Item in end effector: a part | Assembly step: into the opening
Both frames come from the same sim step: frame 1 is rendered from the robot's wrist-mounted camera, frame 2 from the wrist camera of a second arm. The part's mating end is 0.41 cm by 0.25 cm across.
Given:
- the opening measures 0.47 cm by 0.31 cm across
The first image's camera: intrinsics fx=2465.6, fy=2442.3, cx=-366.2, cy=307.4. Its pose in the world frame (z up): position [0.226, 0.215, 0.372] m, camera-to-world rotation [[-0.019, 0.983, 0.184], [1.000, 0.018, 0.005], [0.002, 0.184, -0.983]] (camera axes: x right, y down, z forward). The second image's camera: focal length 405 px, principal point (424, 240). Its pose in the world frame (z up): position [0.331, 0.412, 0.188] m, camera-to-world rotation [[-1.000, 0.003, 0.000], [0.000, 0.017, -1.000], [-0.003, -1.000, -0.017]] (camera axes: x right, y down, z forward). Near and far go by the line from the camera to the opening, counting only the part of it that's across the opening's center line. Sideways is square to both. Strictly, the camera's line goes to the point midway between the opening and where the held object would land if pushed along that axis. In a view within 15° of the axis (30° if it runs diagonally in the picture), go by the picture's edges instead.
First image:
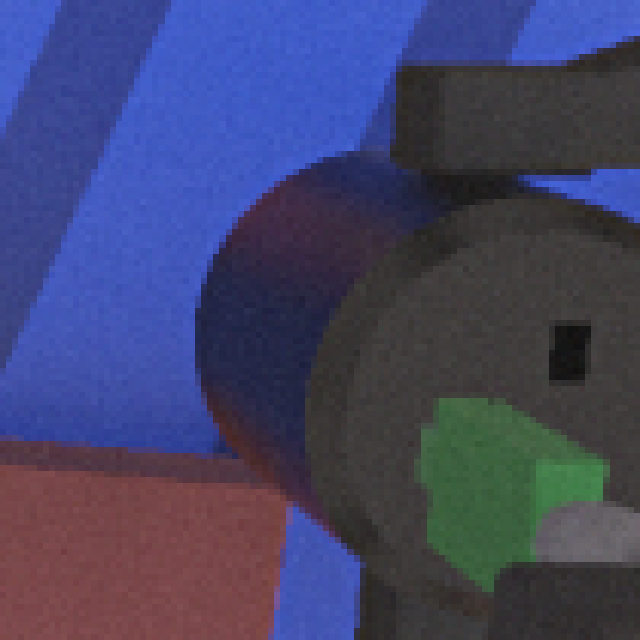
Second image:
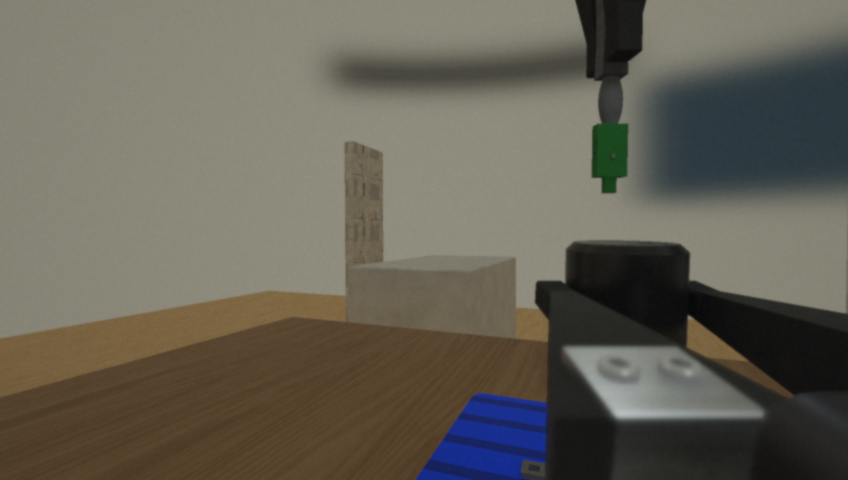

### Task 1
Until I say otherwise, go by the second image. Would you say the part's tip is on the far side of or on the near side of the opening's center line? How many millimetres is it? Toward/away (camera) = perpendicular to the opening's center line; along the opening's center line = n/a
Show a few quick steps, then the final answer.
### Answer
The second image: tip at (608, 193), opening at (645, 243)
The first image: tip at (435, 453), opening at (569, 353)
Let g be the gap along the axis, d the offset away from the second image's camera, and s the offset to the right in the second image
s ≈ -10.9 mm
In the second image it looks 16.7 mm out along the axis: 1.0 g + 0.05 d = 16.7
In the first image it looks -4.6 mm out along the axis: 0.43 g - 0.9 d + 0.03 s = -4.6
Solving: g = 16.1 mm, d = 12.4 mm
Answer: far side, 12.4 mm

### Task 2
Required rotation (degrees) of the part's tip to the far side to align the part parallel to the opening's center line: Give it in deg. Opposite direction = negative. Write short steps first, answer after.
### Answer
If it were straight, the part would be seen about 93° from end-on
It's seen about 94° from end-on
Its rear end leans 94 - 93 = 1° to the far side, so its tip points to the near side
Answer: 1

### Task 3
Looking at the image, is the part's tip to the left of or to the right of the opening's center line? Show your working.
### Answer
Tip at (608, 193), opening at (645, 243)
Gap along the axis ≈ 16.1 mm
Pushed straight in, it lands at (607, 240)
Its miss has a component of 37.7 px left
Scale that way ≈ 3.44 px/mm
Offset = 37.7 / 3.44 = 11.0 mm
Answer: left
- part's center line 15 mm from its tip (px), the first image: (515, 507)
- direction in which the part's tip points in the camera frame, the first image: [-0.03, -0.18, 0.98]
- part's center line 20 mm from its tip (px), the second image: (609, 134)
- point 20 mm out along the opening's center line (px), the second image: (647, 177)
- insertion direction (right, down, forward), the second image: [0.00, 1.00, 0.05]
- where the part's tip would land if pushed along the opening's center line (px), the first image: (361, 403)
